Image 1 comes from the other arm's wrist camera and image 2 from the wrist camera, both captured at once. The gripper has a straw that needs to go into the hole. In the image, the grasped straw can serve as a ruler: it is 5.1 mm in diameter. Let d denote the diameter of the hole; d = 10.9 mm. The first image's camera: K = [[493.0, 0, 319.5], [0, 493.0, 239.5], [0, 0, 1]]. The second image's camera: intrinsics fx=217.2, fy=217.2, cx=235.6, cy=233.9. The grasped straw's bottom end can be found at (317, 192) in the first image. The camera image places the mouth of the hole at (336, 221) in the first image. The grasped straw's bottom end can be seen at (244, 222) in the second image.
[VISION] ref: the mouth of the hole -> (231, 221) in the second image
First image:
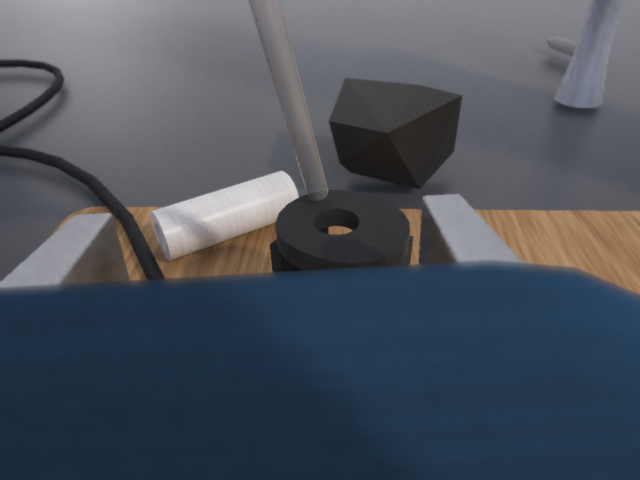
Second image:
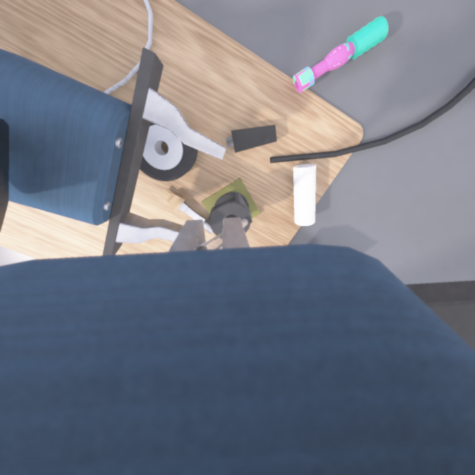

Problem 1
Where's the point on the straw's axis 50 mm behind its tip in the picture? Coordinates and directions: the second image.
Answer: (230, 232)
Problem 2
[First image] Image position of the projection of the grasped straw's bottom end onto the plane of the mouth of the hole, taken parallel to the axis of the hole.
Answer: (318, 202)
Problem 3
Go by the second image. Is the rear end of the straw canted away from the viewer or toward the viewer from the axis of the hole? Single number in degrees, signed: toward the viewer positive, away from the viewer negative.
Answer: 16
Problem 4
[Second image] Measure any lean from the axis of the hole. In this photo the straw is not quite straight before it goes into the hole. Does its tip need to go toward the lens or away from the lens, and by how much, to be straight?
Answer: Toward the lens, 16°
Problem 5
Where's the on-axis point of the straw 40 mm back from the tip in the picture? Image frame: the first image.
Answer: (275, 41)
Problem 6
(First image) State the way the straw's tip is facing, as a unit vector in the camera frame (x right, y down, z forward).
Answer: [0.19, 0.61, 0.77]
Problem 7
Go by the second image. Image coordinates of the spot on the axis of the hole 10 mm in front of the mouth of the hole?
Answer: (231, 226)
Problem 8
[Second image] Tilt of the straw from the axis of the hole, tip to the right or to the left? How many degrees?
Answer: Right, 10°
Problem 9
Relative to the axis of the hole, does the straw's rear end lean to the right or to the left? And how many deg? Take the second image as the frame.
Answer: Left, 10°
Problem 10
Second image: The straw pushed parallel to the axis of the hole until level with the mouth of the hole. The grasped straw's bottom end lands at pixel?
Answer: (244, 221)
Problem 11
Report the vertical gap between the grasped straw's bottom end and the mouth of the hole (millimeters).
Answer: 3 mm
